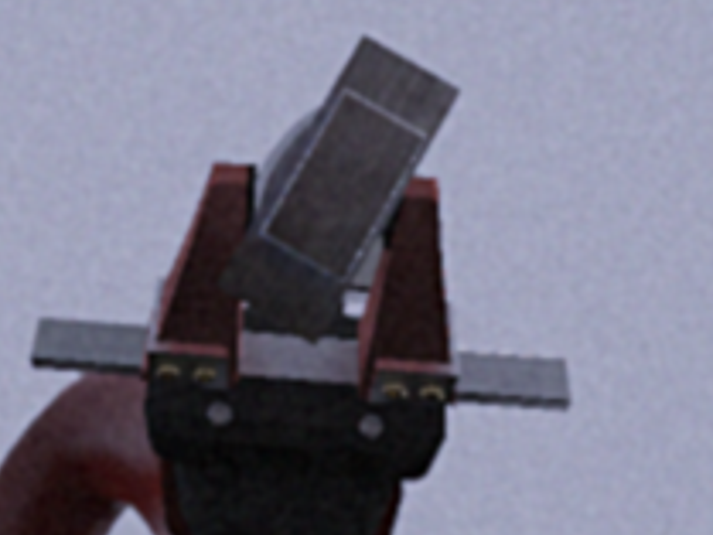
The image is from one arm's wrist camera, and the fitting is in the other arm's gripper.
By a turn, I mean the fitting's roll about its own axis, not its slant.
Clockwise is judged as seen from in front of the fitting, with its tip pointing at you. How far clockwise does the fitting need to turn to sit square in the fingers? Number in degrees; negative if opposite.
-27
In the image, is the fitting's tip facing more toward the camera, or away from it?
toward
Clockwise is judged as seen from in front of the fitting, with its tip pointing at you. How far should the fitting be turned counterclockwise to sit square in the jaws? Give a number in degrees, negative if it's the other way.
+27
